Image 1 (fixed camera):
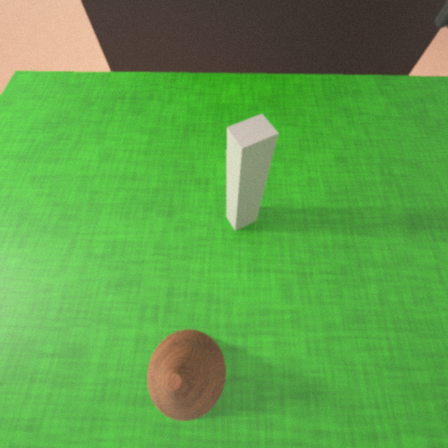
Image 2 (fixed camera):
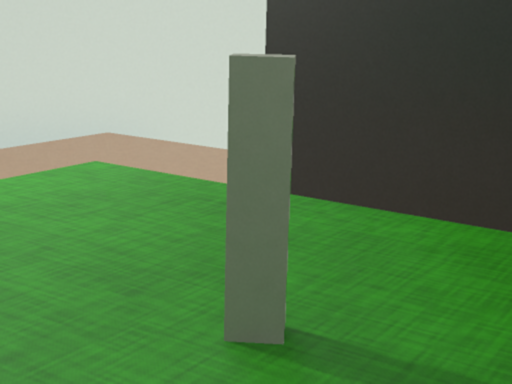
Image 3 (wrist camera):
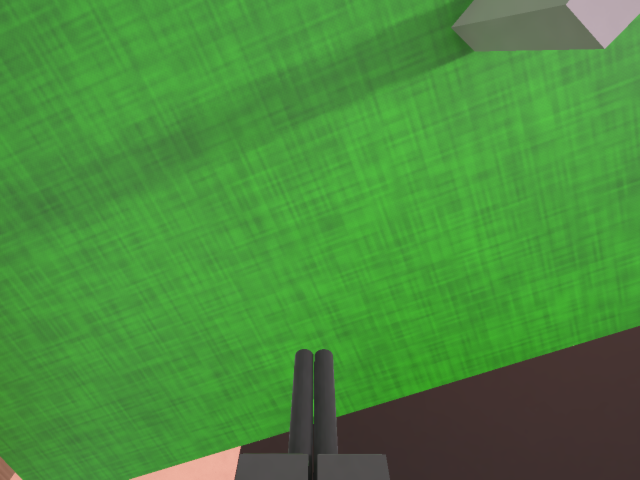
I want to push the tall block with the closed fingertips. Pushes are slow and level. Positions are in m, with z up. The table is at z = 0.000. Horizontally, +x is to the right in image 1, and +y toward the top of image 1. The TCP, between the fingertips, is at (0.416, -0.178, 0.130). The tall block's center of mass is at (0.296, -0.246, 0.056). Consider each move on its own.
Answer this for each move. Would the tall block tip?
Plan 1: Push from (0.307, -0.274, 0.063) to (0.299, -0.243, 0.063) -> Yes.
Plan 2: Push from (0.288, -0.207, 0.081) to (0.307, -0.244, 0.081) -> Yes.
